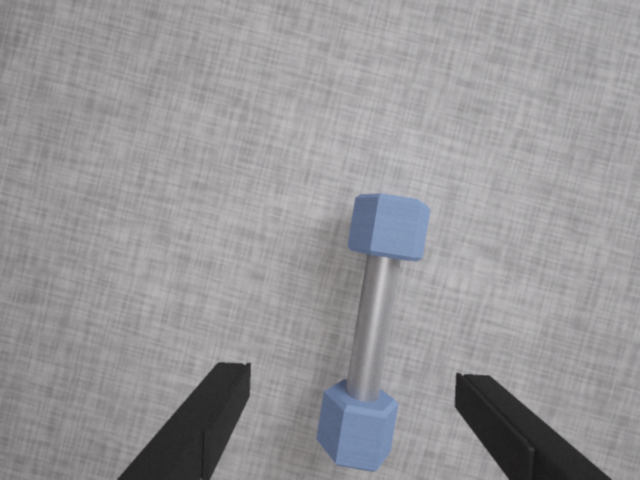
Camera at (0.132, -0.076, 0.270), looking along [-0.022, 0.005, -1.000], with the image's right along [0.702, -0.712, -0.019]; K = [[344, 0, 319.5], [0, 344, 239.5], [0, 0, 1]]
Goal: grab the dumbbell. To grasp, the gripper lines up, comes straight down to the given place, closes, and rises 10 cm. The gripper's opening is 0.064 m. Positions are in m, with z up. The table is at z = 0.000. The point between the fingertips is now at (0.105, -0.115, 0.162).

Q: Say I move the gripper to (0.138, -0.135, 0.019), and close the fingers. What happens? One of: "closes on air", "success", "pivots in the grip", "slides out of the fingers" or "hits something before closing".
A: pivots in the grip

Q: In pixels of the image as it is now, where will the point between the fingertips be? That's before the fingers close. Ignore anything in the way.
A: (389, 287)

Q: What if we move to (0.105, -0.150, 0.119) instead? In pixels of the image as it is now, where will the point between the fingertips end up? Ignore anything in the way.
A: (403, 399)

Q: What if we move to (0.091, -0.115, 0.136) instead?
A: (322, 380)

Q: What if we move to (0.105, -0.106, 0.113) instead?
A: (330, 324)
